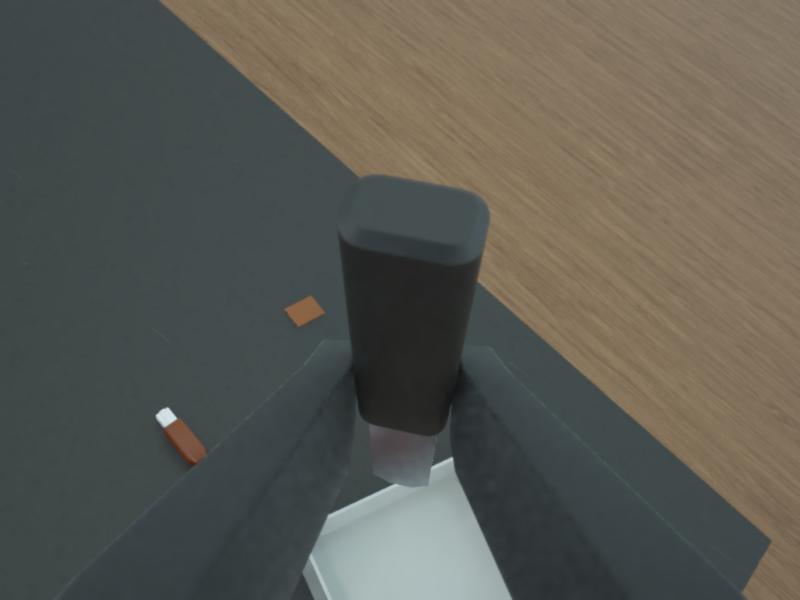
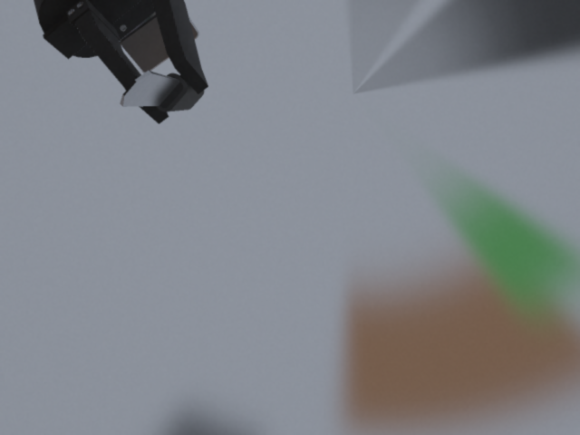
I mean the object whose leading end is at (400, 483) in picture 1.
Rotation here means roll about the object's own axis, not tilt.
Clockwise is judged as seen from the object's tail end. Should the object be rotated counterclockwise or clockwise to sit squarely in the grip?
counterclockwise
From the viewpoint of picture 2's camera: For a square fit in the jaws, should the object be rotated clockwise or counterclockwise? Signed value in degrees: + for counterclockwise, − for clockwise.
-11
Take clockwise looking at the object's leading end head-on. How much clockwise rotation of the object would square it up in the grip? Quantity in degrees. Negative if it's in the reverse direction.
11
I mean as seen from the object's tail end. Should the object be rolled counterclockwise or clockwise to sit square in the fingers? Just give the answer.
counterclockwise
